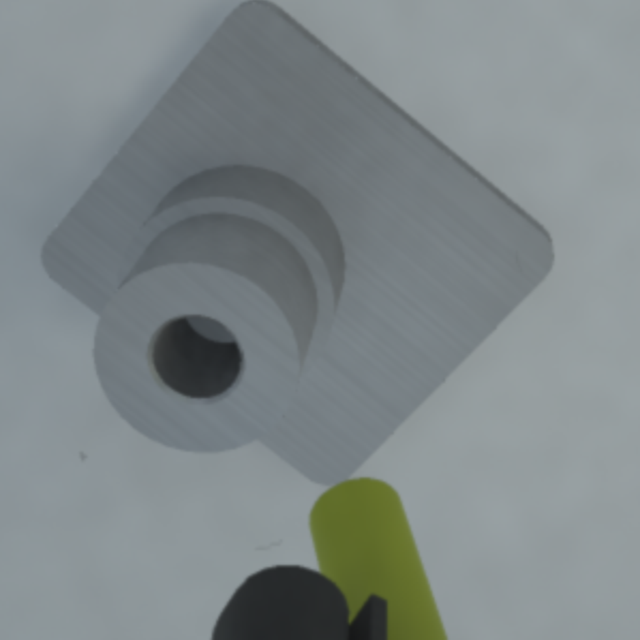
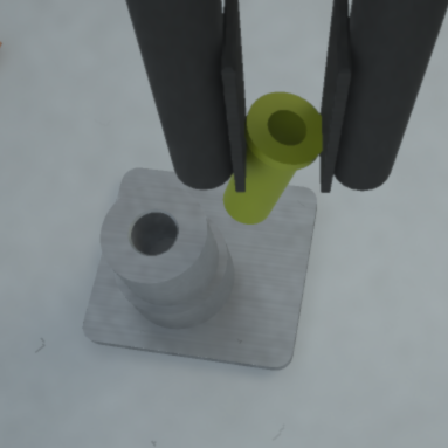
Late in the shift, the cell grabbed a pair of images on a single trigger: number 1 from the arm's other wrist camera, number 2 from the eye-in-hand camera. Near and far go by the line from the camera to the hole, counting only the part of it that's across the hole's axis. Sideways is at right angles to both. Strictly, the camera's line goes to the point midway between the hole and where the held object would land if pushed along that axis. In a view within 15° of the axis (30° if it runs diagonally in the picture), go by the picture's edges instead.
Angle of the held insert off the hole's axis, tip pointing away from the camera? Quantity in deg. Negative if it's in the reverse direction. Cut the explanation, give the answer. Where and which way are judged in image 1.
-5
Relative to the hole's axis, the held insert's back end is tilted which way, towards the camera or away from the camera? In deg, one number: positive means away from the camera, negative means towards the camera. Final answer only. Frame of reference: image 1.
5
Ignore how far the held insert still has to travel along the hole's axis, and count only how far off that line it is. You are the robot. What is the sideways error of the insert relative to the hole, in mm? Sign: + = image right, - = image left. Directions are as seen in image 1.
+21 mm
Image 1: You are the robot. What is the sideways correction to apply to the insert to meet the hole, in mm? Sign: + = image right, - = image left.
-21 mm
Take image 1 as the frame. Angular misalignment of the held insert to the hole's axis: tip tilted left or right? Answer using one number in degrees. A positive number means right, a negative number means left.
-20
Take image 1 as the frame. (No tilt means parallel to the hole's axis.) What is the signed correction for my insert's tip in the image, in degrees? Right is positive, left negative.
20°
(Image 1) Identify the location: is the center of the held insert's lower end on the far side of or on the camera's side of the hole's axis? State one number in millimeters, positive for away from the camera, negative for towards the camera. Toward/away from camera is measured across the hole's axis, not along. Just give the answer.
4
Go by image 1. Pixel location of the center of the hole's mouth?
(195, 360)
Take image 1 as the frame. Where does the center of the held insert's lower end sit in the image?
(355, 514)
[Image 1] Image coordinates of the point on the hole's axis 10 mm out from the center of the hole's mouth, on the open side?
(173, 405)
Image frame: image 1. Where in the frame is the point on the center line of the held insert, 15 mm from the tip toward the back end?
(389, 632)
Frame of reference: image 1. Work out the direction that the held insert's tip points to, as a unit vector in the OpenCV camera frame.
[-0.21, -0.43, 0.88]
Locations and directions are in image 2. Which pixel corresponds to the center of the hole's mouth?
(153, 232)
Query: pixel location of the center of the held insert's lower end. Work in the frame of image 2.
(247, 201)
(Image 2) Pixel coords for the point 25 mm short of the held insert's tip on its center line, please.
(284, 133)
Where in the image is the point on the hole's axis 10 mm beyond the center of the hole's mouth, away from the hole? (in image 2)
(140, 211)
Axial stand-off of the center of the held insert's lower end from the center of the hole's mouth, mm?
12 mm
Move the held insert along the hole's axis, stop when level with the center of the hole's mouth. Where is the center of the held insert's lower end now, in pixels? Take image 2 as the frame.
(254, 227)
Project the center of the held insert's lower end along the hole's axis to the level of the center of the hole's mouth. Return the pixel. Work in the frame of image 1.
(366, 452)
